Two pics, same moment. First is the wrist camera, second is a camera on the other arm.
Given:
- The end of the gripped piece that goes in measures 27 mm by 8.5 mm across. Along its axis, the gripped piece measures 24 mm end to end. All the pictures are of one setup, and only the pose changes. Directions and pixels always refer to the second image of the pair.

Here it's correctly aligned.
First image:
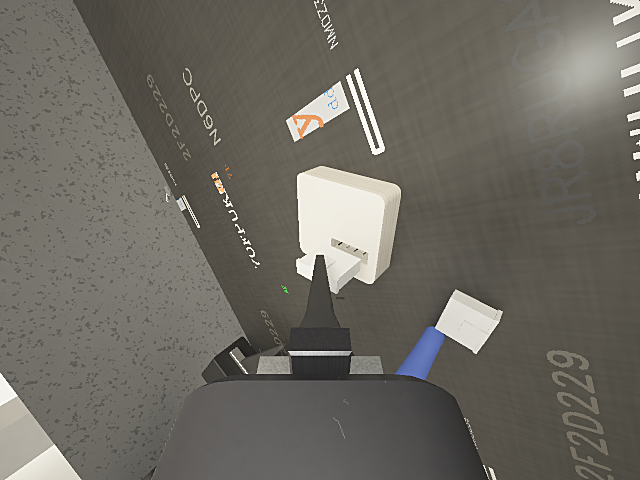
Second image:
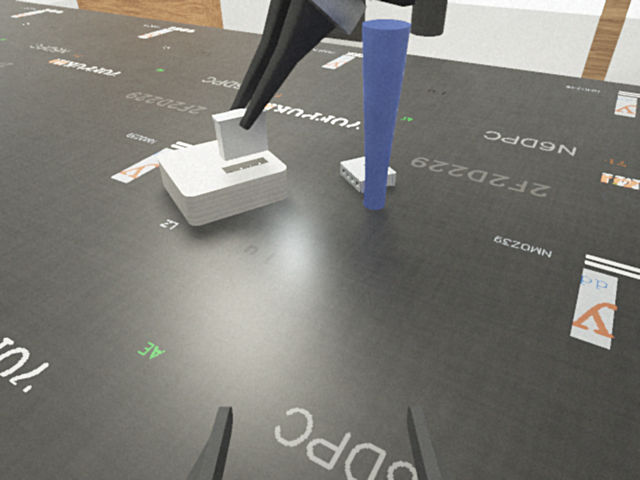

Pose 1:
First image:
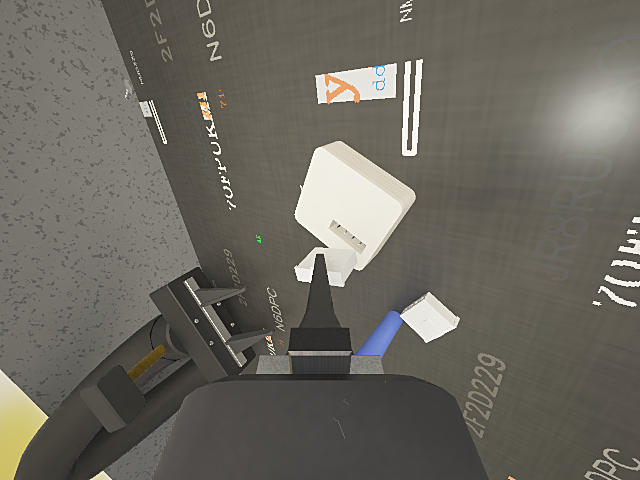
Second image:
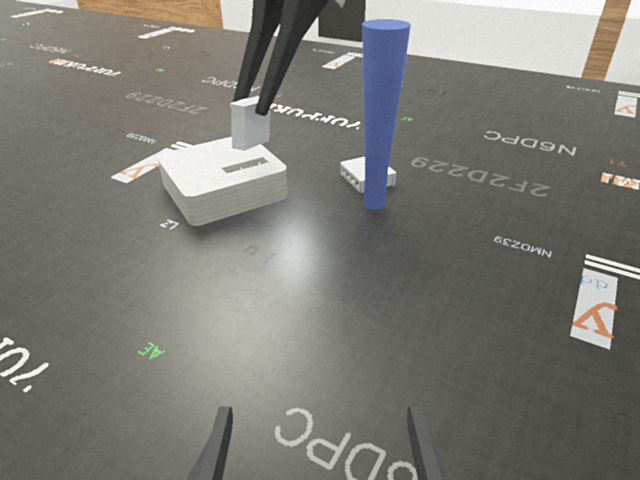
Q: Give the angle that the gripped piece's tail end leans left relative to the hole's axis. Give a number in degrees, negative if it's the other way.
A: -6.6

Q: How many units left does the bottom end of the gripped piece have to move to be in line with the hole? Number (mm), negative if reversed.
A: +4.5

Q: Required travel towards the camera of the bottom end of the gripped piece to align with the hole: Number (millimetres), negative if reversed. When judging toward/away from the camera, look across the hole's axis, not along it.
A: -2.8

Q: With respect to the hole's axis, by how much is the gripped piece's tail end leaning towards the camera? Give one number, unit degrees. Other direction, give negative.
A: -8.5

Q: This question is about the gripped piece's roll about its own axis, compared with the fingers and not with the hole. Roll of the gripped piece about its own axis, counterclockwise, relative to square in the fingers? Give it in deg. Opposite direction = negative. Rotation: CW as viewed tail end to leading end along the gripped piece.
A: +12.8

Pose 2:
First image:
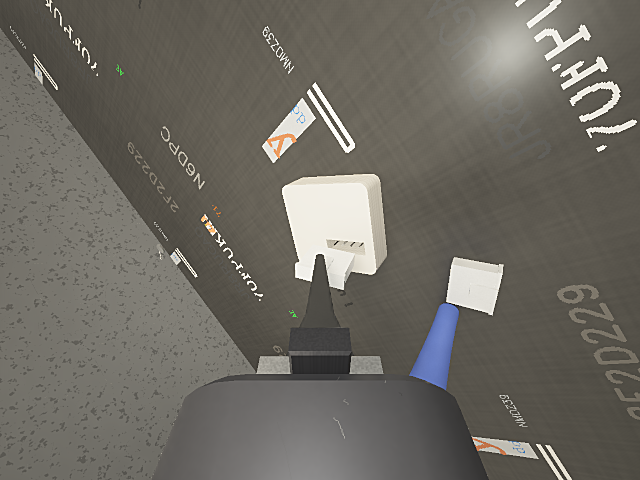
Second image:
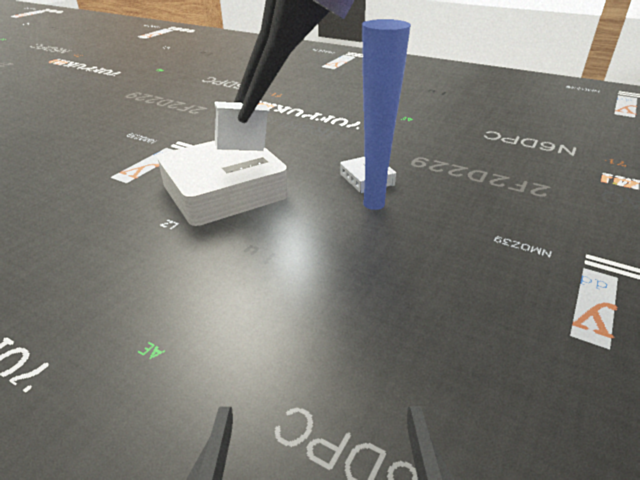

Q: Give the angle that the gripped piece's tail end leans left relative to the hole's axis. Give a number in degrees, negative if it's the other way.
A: -10.2

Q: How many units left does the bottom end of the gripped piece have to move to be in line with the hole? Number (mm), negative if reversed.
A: -2.3

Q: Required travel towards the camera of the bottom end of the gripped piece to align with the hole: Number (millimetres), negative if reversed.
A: -0.5

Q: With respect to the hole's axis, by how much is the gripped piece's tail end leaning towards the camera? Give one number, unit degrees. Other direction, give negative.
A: -3.0

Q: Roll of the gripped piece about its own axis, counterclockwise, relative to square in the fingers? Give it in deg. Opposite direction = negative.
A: -0.4

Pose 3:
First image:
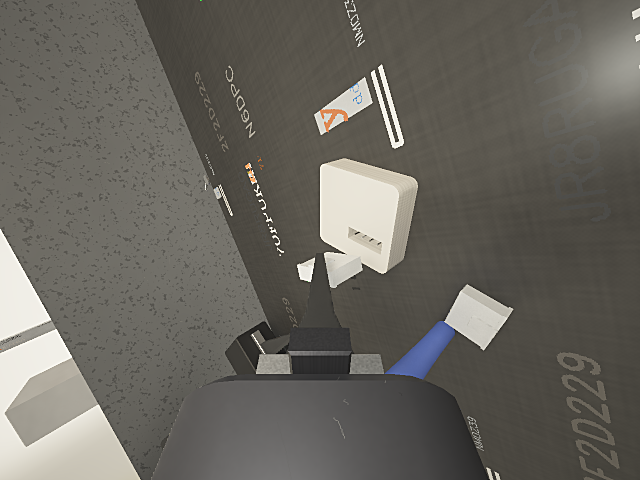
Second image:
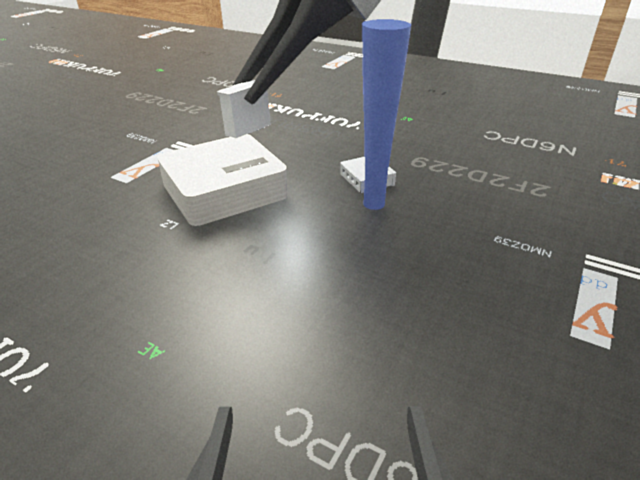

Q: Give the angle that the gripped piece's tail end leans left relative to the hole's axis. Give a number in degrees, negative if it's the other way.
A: +1.1

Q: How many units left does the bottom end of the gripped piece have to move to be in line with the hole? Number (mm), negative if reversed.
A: +4.1

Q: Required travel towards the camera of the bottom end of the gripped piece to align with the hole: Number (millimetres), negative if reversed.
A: -2.0

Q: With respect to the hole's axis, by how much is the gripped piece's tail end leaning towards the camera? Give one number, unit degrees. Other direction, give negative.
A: -4.4

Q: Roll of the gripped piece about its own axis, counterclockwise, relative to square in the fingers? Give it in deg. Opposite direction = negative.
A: +20.3
